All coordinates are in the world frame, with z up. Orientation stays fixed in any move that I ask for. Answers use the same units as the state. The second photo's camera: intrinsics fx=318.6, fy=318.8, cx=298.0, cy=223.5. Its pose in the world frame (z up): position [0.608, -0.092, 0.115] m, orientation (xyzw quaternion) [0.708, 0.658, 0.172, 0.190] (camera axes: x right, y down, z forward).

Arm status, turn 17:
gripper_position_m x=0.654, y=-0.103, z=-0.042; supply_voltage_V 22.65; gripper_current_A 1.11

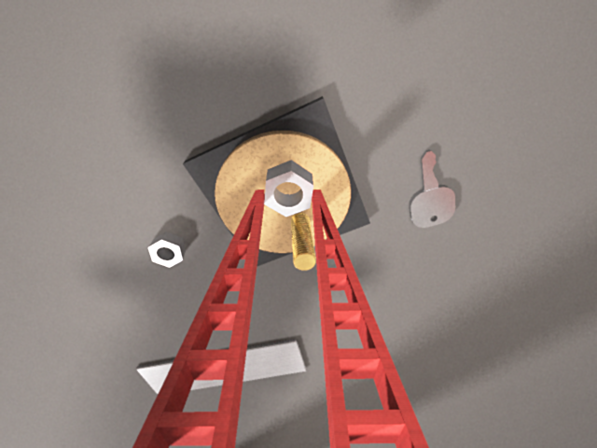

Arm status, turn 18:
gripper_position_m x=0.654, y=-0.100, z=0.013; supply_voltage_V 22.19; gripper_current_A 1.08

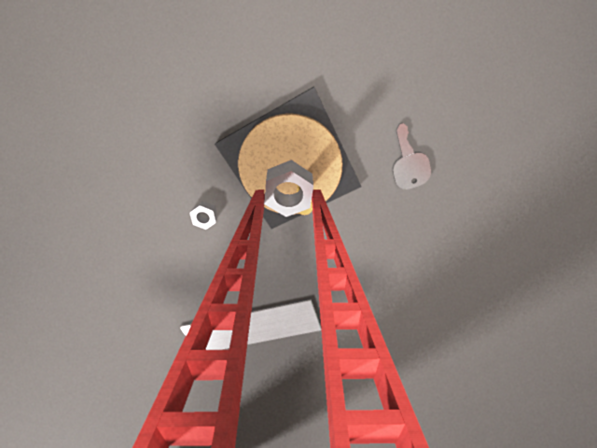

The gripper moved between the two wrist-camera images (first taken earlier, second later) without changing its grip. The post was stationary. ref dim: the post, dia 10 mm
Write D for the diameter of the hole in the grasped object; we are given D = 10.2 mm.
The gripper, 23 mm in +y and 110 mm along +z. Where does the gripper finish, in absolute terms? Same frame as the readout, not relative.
x=0.654, y=-0.077, z=0.123
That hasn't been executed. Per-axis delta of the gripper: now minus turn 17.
x=0.000, y=0.003, z=0.055
